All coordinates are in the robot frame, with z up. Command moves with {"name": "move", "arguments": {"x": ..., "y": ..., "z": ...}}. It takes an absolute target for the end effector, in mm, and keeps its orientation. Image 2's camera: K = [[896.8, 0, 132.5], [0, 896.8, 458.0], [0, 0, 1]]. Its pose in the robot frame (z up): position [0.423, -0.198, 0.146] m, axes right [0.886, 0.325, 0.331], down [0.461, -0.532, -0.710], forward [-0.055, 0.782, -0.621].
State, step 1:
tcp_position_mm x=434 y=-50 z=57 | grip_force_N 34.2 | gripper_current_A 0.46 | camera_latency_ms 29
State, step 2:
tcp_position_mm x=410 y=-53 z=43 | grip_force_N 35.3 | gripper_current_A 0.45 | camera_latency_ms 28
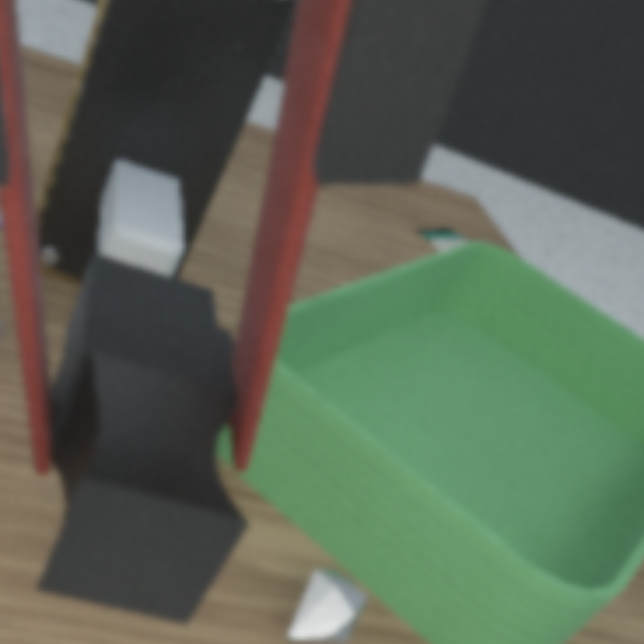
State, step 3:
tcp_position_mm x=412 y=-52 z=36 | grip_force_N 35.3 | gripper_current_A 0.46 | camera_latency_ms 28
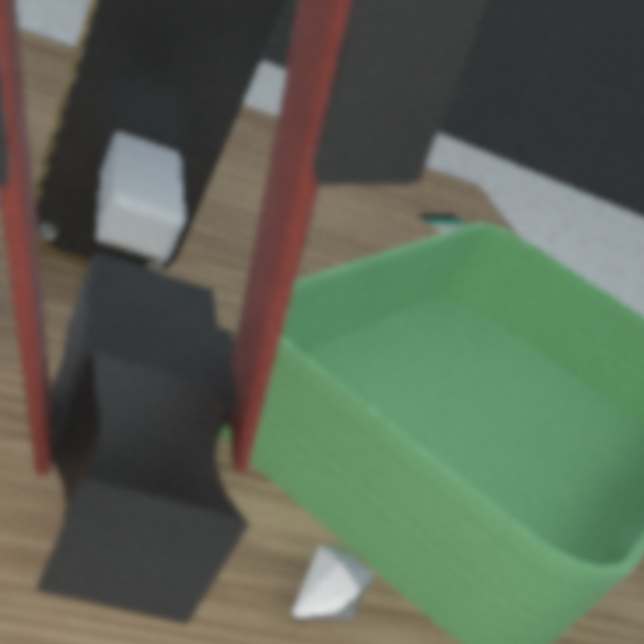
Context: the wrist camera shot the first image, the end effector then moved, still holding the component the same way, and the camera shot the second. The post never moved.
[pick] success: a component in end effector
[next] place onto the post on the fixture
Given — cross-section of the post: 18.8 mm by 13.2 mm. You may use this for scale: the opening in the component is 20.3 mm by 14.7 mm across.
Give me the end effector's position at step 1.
x=434 y=-50 z=57
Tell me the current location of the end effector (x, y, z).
x=412 y=-52 z=36
